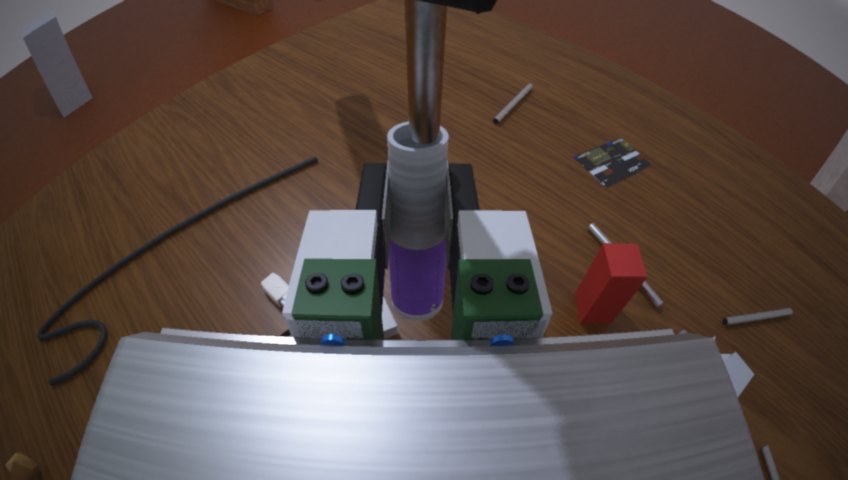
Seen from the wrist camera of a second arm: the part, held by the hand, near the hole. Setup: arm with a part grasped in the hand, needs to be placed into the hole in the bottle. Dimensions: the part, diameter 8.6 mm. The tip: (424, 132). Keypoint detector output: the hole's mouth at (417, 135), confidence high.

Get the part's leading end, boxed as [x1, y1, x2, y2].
[409, 120, 439, 144]
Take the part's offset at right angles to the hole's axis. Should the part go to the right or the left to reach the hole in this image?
The left
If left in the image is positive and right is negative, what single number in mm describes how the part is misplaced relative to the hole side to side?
-2 mm
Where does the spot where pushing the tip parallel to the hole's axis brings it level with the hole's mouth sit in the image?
(424, 143)
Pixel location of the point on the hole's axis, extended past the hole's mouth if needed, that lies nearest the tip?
(417, 124)
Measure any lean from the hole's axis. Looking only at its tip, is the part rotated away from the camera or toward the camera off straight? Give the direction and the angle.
Away from the camera, 22°
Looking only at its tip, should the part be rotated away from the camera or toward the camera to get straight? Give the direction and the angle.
Toward the camera, 22°
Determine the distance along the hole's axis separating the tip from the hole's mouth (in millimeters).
4
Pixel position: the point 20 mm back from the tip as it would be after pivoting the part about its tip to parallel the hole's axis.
(425, 66)
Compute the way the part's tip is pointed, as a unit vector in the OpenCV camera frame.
[-0.01, 0.41, 0.91]
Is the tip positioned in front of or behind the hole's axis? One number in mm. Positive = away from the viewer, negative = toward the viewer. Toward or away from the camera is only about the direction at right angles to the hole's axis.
-5
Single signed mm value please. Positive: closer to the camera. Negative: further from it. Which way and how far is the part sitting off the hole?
5
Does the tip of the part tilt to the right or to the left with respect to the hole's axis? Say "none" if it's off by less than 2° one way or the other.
none
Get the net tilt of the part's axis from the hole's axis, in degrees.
22
